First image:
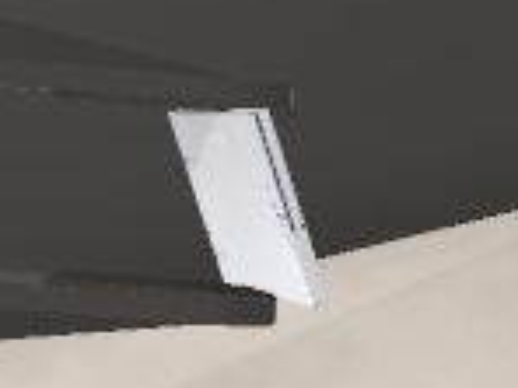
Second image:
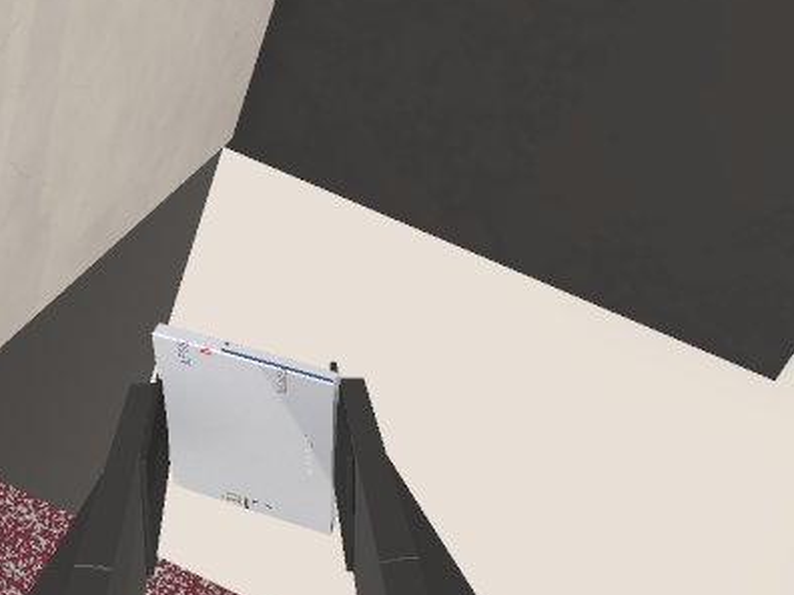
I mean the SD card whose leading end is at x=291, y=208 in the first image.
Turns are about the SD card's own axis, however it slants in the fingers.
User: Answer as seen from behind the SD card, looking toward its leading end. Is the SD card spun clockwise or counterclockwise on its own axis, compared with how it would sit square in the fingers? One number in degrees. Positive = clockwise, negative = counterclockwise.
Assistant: 23
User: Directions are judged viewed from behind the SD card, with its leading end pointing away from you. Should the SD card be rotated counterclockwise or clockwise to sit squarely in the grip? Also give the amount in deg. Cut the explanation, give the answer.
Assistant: 23 deg counterclockwise
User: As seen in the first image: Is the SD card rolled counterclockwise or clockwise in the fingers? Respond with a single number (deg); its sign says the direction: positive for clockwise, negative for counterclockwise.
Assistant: -23
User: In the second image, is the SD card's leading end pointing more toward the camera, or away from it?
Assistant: away
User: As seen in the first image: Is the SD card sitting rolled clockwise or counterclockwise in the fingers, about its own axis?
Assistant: counterclockwise
